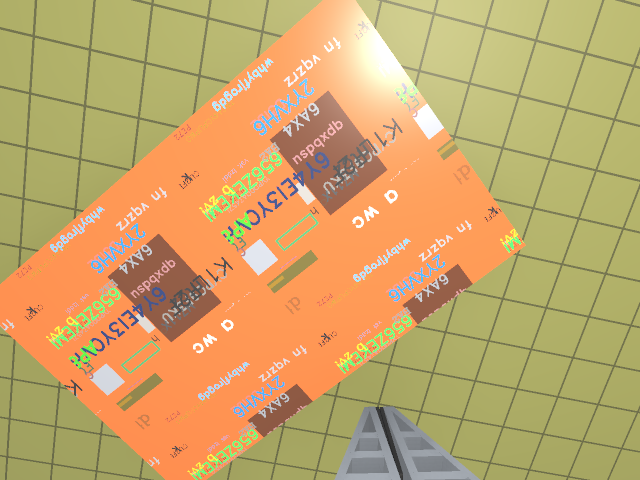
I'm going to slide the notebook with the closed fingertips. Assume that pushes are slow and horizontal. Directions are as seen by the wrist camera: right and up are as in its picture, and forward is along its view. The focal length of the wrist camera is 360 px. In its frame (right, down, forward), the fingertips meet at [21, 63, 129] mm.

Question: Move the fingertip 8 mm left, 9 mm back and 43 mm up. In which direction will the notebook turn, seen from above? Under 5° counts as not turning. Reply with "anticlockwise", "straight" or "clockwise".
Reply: anticlockwise
